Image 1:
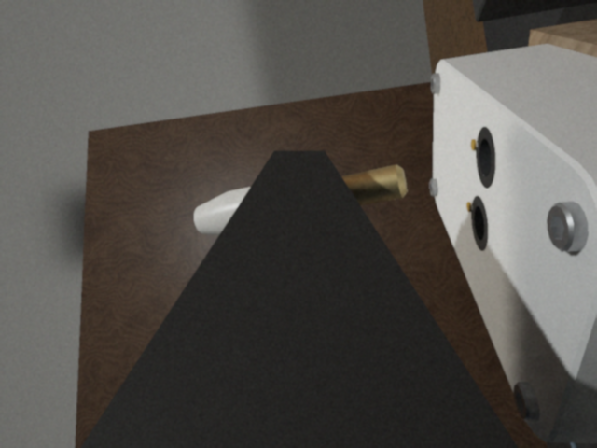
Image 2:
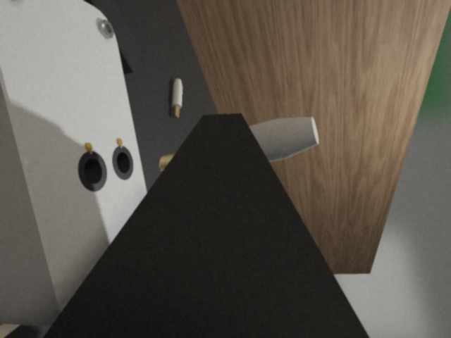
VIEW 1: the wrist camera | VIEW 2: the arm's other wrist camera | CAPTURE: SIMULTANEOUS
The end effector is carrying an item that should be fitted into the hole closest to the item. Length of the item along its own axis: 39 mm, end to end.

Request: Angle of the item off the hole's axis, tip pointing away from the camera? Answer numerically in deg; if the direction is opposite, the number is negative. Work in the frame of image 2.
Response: 10
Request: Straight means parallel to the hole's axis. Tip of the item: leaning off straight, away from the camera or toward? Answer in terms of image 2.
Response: Away
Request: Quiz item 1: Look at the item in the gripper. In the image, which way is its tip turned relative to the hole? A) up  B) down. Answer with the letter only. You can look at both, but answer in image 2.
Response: B
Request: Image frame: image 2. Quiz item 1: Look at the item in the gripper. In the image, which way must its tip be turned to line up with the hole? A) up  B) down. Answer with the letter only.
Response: A
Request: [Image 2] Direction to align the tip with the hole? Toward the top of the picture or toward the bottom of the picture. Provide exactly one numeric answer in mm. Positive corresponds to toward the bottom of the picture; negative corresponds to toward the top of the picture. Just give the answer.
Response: -2.4
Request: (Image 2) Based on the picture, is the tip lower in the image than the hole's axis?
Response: yes
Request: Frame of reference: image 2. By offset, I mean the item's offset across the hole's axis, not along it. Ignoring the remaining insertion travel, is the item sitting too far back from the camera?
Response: No.
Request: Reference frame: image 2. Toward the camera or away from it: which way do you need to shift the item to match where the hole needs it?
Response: Away
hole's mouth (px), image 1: (485, 157)
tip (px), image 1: (404, 180)
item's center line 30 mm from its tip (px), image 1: (243, 212)
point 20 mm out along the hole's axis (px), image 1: (358, 171)
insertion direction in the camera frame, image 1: [0.98, -0.08, -0.18]
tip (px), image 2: (164, 166)
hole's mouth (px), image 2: (123, 162)
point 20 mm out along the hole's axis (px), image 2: (190, 153)
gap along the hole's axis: 12.7 mm
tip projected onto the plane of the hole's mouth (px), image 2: (122, 171)
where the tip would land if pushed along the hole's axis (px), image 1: (489, 172)
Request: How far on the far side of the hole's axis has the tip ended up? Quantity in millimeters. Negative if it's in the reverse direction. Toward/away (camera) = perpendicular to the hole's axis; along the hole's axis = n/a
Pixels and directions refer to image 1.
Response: -1.4
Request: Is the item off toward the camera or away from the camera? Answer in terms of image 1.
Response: toward the camera
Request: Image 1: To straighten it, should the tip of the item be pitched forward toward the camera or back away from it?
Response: The tip should be pitched back away from the camera.
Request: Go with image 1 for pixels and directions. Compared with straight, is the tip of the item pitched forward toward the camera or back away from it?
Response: The tip is pitched forward toward the camera.
